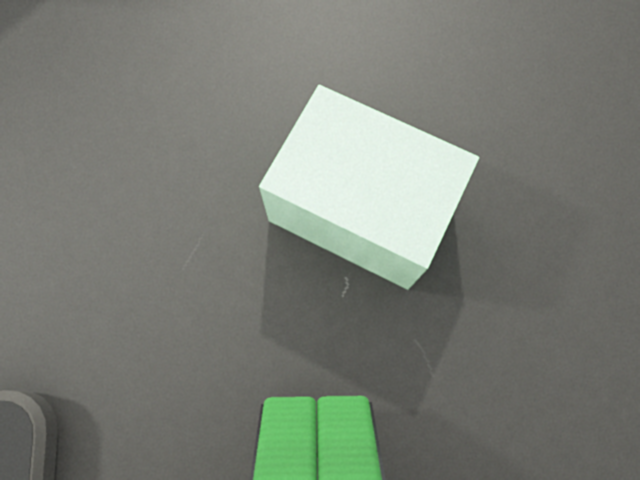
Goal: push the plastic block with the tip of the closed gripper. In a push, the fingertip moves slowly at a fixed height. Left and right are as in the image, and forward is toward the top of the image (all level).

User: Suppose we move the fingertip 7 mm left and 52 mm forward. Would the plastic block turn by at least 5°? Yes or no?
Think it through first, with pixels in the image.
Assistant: The push goes from [316, 423] to [287, 197].
In the image, it goes mostly up.
The center of mass is at [365, 191]. Projected to the push's height, it's at [363, 198].
The push's line passes left of the center of mass.
Pushing up, left of the center of mass, turns it clockwise.
Answer: Yes
